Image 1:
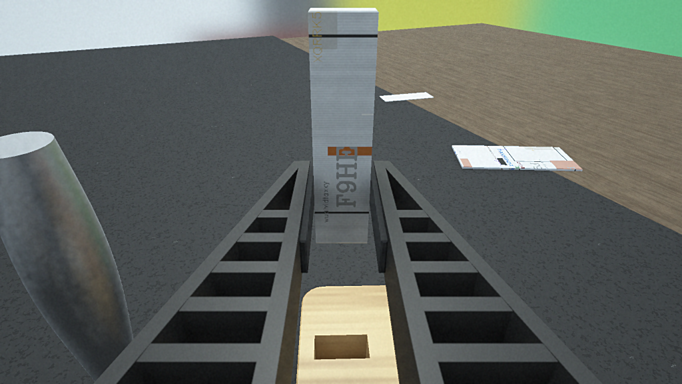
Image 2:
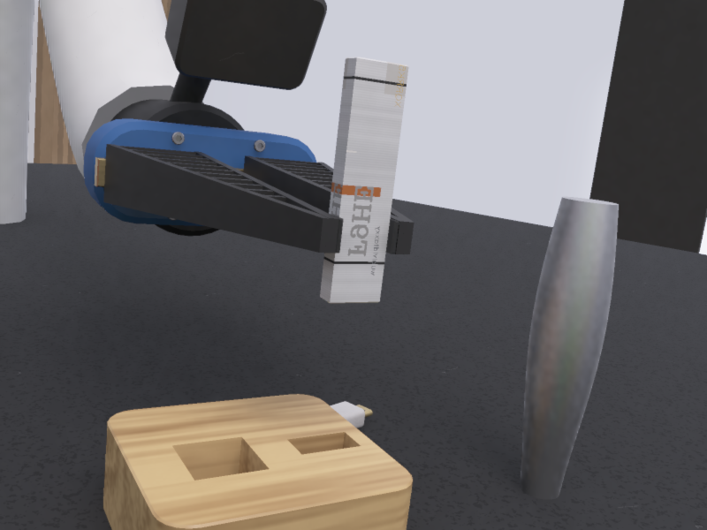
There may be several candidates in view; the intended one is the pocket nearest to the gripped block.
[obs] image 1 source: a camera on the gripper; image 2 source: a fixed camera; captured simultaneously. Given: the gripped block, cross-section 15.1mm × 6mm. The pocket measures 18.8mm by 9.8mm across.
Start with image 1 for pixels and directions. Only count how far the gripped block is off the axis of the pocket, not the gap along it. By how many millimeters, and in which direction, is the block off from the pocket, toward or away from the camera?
4.9 mm away from the camera
